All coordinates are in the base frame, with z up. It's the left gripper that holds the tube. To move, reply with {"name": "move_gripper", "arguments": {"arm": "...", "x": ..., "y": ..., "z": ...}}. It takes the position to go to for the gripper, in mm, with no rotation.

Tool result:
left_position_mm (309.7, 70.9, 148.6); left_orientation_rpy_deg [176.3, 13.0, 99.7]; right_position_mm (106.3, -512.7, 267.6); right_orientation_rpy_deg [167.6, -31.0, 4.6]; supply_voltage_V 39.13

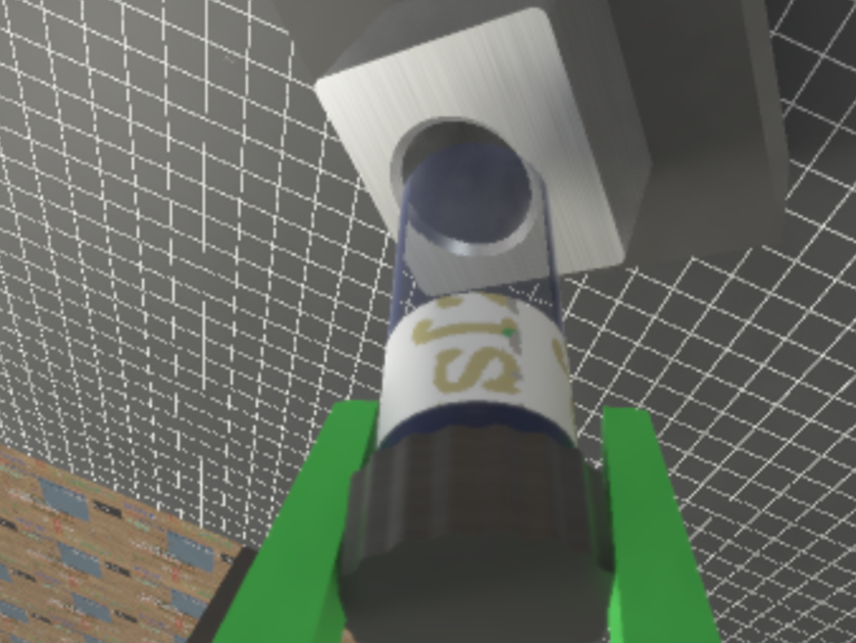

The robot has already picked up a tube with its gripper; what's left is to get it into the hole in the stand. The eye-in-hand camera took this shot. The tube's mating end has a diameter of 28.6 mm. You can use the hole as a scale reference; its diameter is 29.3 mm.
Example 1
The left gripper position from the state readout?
(309.7, 70.9, 148.6)
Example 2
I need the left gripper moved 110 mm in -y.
{"name": "move_gripper", "arguments": {"arm": "left", "x": 309.7, "y": -39.1, "z": 148.6}}
